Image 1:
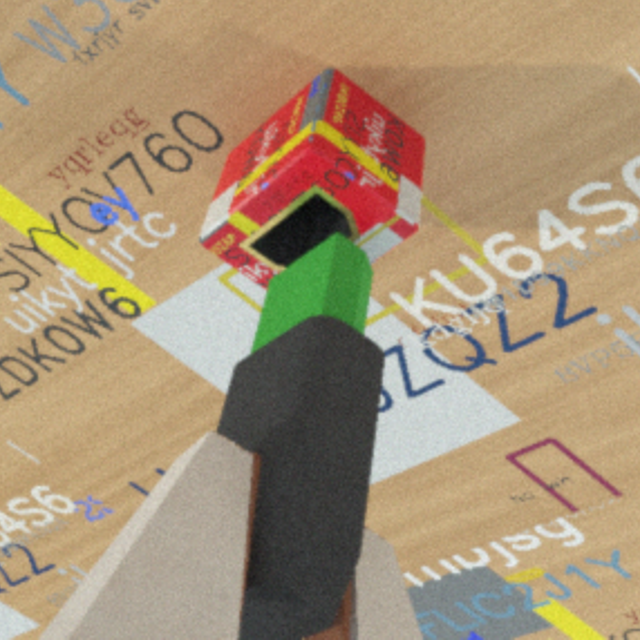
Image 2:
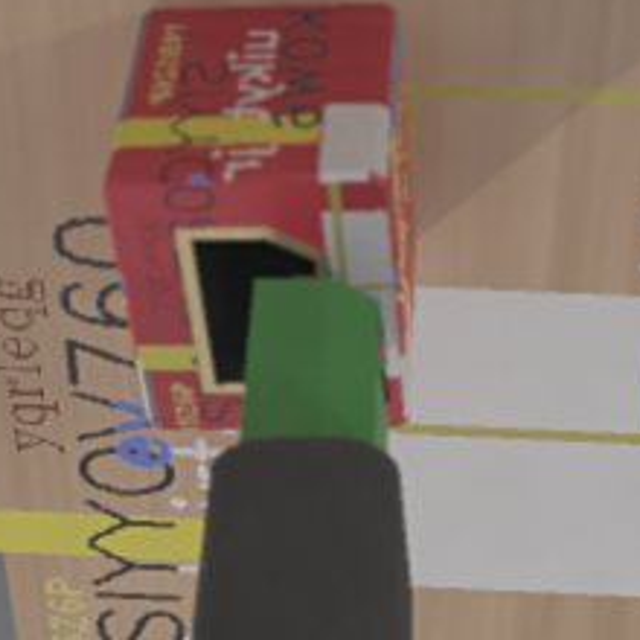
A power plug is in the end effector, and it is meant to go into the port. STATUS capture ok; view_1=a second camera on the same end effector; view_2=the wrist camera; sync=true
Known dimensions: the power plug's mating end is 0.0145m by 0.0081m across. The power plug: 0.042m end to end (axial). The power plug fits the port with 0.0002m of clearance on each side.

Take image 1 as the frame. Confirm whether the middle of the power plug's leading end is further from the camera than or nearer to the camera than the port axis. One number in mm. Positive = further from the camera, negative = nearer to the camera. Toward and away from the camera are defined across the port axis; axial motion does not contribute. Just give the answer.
2.7
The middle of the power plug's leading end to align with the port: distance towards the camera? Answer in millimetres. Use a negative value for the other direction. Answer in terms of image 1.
2.7
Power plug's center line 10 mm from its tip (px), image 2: (317, 477)
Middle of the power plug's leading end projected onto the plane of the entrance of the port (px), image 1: (329, 255)
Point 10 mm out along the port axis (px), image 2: (248, 435)
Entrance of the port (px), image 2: (262, 312)
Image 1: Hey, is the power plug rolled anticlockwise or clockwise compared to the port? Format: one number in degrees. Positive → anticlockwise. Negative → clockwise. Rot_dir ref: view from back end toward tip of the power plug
0
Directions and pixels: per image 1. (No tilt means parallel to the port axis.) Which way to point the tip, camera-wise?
Away from the camera.
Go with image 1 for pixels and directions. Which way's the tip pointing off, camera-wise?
Toward the camera.
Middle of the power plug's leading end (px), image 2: (325, 346)
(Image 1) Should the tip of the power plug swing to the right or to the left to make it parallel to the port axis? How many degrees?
1° left
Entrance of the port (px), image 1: (305, 236)
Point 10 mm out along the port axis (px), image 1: (291, 296)
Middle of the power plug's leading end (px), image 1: (326, 271)
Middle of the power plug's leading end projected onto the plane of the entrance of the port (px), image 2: (328, 315)
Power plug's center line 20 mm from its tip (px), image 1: (297, 410)
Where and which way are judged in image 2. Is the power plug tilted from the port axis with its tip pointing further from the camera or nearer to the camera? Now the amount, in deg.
2° nearer
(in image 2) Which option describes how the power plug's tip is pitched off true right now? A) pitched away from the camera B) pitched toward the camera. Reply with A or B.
B
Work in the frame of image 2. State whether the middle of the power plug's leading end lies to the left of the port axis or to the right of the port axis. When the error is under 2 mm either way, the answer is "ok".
Right
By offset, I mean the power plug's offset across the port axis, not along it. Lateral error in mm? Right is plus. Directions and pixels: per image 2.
4.5 mm
